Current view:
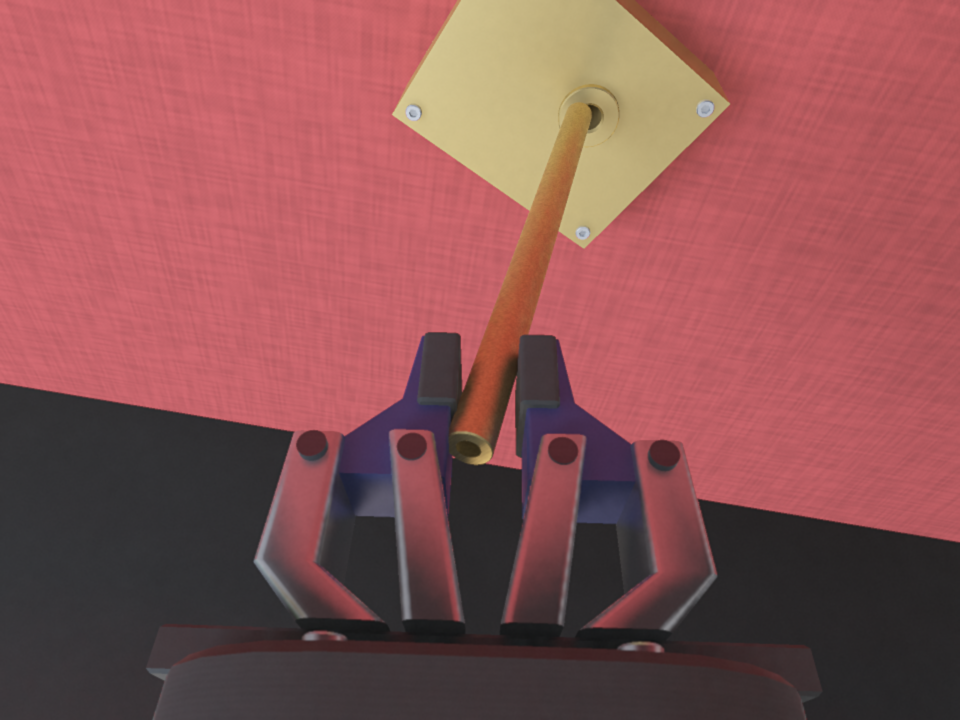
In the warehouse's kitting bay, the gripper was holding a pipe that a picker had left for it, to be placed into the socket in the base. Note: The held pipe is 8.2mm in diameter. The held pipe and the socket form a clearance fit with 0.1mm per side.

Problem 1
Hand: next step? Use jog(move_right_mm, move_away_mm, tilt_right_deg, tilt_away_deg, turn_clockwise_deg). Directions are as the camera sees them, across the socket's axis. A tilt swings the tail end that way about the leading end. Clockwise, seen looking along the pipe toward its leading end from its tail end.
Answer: jog(3.1, 4.3, 9, 1, 0)
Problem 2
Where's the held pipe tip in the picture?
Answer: (578, 115)
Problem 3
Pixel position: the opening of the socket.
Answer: (588, 118)
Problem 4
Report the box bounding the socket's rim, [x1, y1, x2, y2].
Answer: [575, 105, 601, 131]
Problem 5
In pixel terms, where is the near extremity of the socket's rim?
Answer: (587, 105)
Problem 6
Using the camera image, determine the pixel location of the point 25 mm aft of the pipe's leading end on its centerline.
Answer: (567, 149)
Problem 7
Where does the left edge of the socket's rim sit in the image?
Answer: (575, 120)
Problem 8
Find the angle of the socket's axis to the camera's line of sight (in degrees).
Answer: 22
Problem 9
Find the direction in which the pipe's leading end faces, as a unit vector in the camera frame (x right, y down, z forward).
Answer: [0.24, -0.68, 0.70]
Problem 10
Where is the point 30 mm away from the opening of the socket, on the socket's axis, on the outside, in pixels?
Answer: (592, 159)
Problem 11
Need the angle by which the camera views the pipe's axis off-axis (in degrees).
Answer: 23
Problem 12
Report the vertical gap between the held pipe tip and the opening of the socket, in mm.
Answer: 6.8
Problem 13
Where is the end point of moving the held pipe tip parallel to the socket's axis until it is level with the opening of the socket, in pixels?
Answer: (578, 106)
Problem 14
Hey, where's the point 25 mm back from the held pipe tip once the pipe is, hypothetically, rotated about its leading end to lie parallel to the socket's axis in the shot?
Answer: (580, 150)
